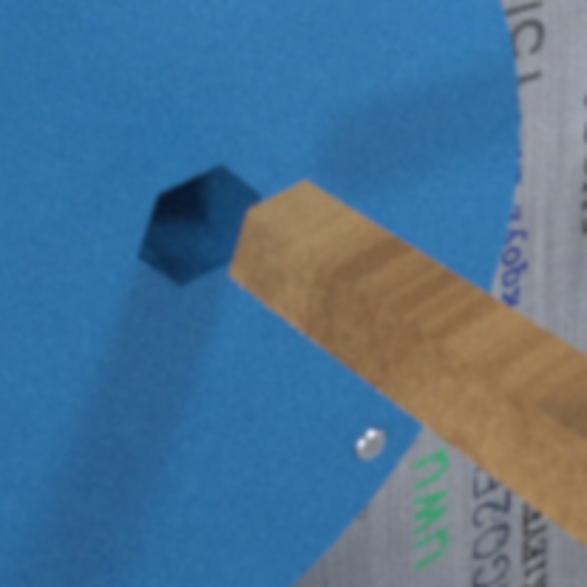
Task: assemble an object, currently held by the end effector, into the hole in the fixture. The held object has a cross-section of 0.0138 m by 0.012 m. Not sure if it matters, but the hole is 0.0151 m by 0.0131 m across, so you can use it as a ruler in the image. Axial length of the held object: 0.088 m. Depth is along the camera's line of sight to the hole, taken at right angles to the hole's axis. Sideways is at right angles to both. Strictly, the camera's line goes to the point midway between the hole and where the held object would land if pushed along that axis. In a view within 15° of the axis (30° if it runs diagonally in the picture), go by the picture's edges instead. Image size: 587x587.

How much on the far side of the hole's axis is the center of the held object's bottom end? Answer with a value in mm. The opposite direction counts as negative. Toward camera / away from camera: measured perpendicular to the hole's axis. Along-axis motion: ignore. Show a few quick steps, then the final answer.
Leading end at (286, 243), hole at (201, 225)
Gap along the axis ≈ 15.4 mm
Pushed straight in, it lands at (224, 178)
Its miss has a component of 18.7 px nearer to the camera
Scale that way ≈ 6.88 px/mm
Offset = 18.7 / 6.88 = 2.7 mm
So: -2.7
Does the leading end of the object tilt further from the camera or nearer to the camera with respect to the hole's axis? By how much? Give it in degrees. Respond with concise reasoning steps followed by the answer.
If it were straight, the object would be seen about 41° from end-on
It's seen about 40° from end-on
Its back end leans 41 - 40 = 1° nearer to the camera, so its leading end points further from the camera
So: Further, 1°
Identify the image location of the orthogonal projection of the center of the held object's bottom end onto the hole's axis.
(261, 293)
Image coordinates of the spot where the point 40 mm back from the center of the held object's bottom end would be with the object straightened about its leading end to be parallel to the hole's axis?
(496, 463)
